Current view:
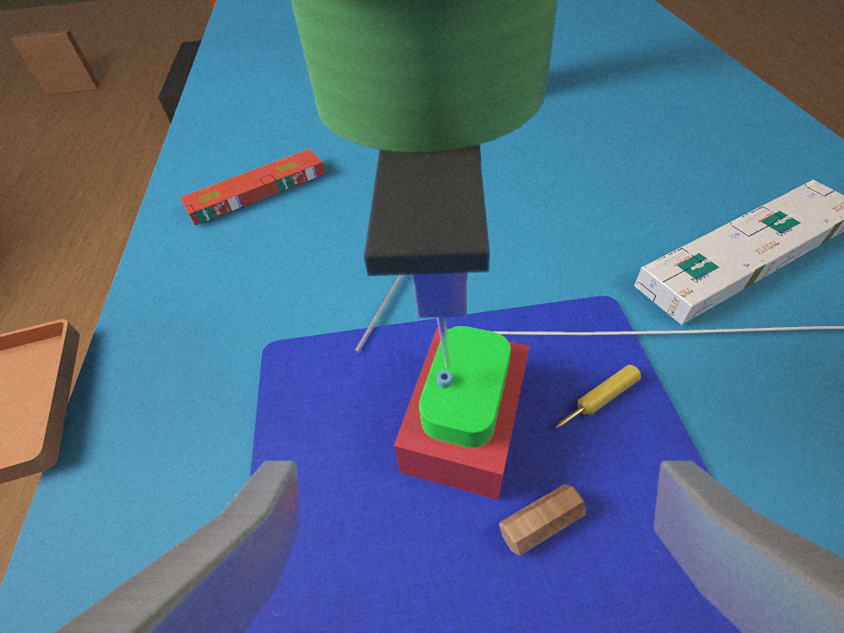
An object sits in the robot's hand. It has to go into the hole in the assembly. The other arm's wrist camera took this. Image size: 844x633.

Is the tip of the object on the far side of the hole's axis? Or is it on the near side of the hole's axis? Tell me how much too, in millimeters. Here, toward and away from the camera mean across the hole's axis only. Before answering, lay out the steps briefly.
Lower end at (448, 366), hole at (444, 376)
Gap along the axis ≈ 7.9 mm
Pushed straight in, it lands at (449, 374)
Its miss has a component of 1.3 px to the far side
Scale that way ≈ 1.66 px/mm
Offset = 1.3 / 1.66 = 0.8 mm
So: 0.8 mm to the far side
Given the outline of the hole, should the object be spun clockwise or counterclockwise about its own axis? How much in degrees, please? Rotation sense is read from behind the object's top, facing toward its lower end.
Can't tell exactly from this view: somewhere between 32° clockwise and 6° counterclockwise. I'd look again from closer, or from another side.
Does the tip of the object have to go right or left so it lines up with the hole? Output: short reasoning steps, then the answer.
Lower end at (448, 366), hole at (444, 376)
Gap along the axis ≈ 7.9 mm
Pushed straight in, it lands at (449, 374)
Its miss has a component of 4.4 px right
Scale that way ≈ 1.97 px/mm
Offset = 4.4 / 1.97 = 2.2 mm
So: left
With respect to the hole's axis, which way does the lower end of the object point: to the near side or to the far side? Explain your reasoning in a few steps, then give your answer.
If it were straight, the object would be seen about 34° from end-on
It's seen about 29° from end-on
Its top leans 34 - 29 = 5° to the near side, so its lower end points to the far side
So: far side
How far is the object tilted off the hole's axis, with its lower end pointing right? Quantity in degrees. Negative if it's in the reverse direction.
4
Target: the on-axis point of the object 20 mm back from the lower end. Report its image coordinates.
(445, 345)
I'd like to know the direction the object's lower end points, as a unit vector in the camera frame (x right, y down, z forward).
[0.12, 0.56, 0.82]
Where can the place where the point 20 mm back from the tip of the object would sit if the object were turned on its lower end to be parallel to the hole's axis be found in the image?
(448, 341)
